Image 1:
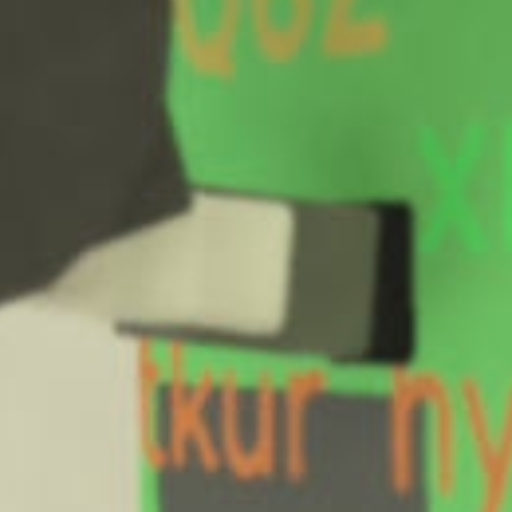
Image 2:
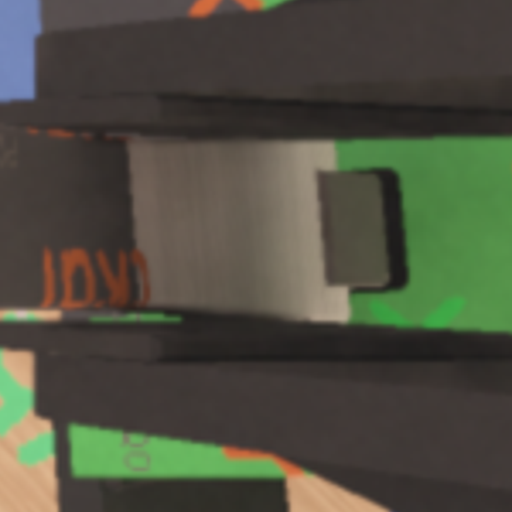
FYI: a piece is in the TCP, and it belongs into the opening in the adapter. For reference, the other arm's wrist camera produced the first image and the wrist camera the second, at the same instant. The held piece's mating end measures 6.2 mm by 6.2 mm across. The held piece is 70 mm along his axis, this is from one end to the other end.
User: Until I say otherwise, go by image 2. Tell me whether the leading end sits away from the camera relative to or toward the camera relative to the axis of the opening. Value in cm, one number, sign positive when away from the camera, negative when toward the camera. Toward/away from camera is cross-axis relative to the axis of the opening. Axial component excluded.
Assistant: 0.0

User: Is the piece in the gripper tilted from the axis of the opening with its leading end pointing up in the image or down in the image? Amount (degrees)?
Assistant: 0°

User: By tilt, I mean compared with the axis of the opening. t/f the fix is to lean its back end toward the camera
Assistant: false
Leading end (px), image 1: (333, 283)
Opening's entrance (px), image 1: (368, 283)
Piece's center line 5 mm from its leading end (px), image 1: (228, 270)
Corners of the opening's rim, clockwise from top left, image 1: (325, 205), (412, 201), (415, 364), (327, 361)
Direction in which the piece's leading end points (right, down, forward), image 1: [0.93, 0.13, 0.35]
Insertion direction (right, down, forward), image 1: [0.93, 0.01, 0.36]
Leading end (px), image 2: (330, 233)
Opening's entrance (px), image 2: (344, 232)
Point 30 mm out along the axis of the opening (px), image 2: (58, 227)
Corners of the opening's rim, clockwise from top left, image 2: (284, 178), (397, 168), (407, 288), (294, 294)
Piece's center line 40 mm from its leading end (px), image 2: (9, 220)
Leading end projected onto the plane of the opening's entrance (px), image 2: (344, 233)
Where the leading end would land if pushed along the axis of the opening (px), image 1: (369, 283)
